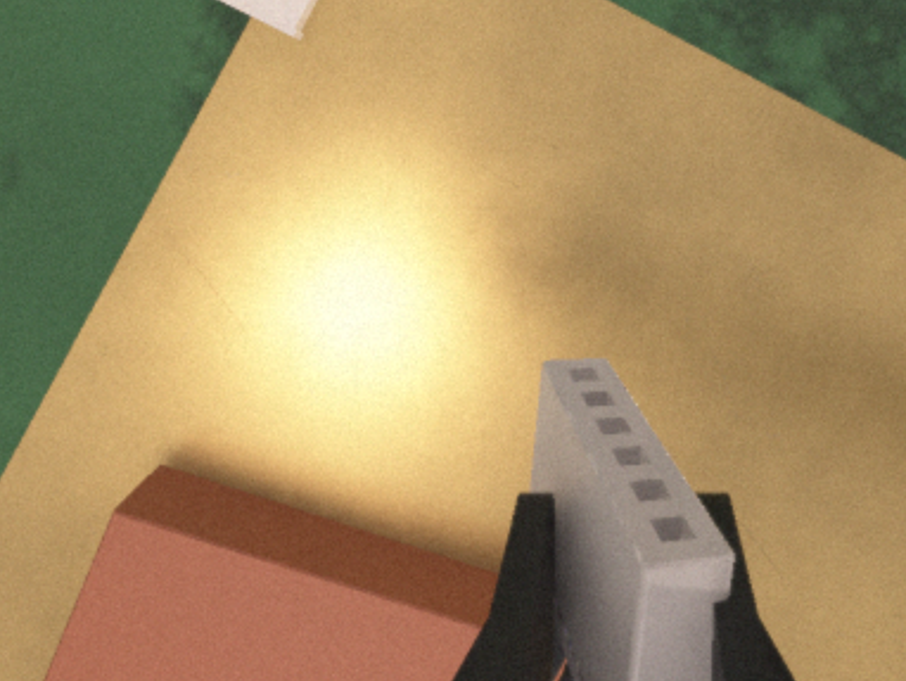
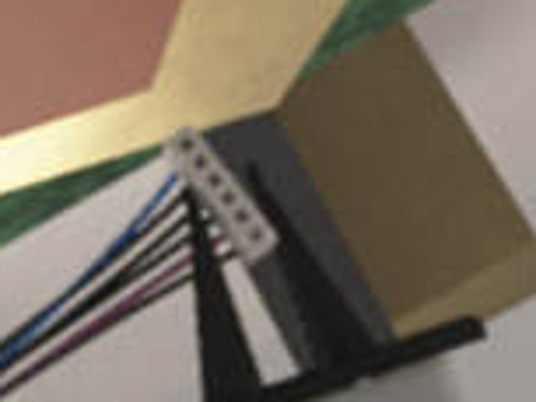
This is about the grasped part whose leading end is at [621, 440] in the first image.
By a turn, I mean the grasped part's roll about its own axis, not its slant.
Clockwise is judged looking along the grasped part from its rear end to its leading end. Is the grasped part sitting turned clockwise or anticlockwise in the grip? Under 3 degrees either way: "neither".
Clockwise

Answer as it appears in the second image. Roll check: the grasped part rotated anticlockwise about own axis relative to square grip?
Yes

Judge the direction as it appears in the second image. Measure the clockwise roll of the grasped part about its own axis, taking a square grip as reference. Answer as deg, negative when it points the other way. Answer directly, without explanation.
-18
